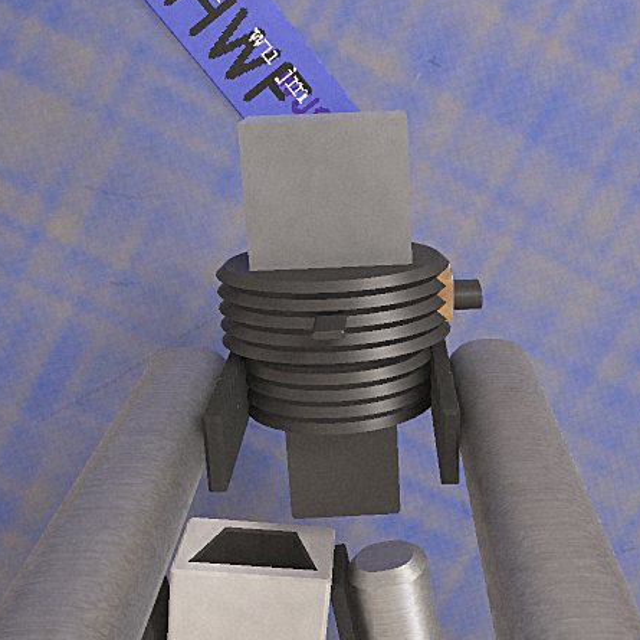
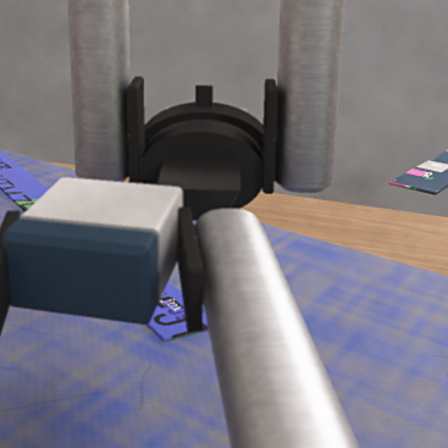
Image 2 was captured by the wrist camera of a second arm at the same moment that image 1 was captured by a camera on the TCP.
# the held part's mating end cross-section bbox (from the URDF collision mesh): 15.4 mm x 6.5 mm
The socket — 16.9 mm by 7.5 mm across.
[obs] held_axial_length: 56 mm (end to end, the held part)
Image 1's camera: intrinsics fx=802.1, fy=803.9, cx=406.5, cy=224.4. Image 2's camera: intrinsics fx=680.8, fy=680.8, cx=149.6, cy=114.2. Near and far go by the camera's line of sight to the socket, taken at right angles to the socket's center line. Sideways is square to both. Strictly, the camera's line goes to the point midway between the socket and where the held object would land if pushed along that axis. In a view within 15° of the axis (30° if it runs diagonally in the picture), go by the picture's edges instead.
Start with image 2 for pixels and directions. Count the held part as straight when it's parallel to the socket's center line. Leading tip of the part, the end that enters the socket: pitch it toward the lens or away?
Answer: Away

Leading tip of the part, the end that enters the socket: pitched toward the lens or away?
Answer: Toward the lens

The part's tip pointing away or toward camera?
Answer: toward

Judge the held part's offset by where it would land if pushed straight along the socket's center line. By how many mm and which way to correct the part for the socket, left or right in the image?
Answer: 11.1 mm left

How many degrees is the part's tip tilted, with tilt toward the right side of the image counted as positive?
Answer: 7°
